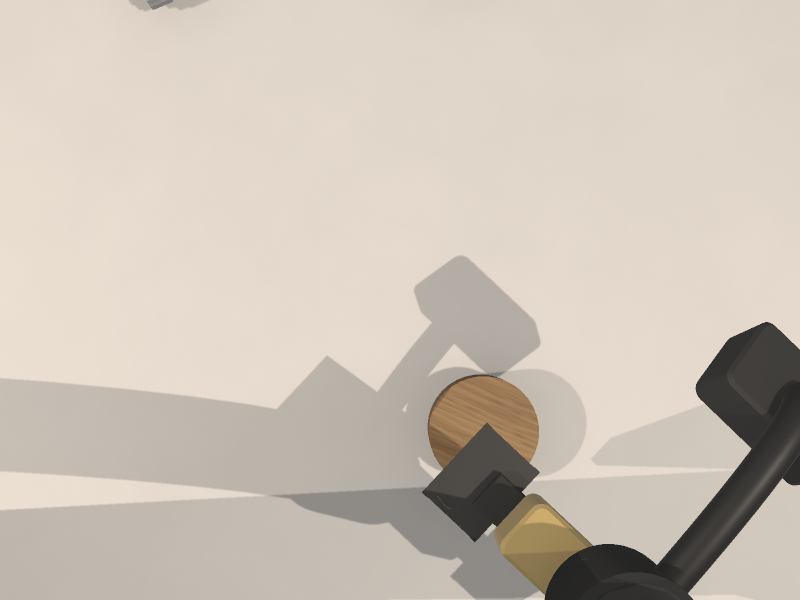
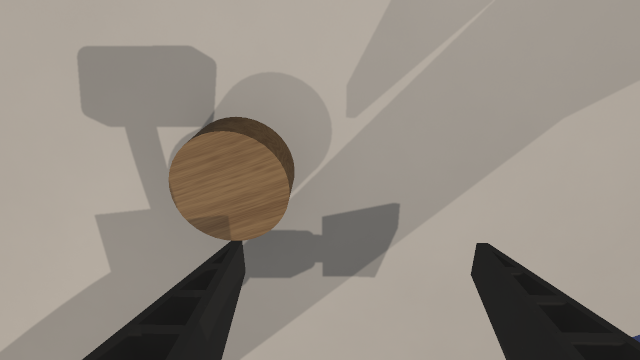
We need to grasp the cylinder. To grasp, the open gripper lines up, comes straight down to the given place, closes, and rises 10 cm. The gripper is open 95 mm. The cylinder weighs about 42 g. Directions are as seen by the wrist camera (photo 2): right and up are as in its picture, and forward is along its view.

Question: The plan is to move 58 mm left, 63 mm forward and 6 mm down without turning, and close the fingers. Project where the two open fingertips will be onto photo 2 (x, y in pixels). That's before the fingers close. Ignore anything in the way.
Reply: (166, 244) and (328, 246)

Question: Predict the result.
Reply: The fingers miss it, and close on air.

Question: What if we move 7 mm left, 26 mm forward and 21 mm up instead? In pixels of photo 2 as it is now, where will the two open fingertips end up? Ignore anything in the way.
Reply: (240, 203) and (436, 204)

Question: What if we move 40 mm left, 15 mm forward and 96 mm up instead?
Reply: (164, 39) and (372, 37)
